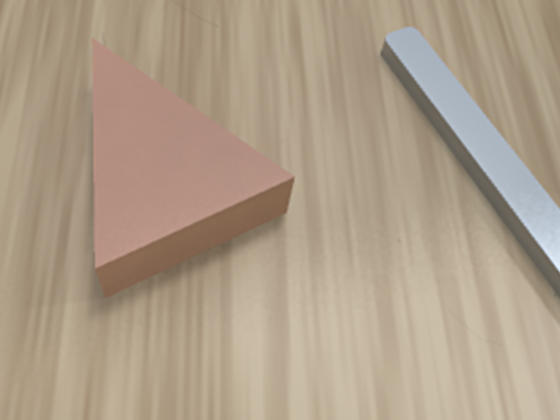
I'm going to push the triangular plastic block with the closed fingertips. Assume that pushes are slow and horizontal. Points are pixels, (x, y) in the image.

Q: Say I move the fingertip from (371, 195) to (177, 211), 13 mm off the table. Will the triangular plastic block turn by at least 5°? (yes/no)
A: yes
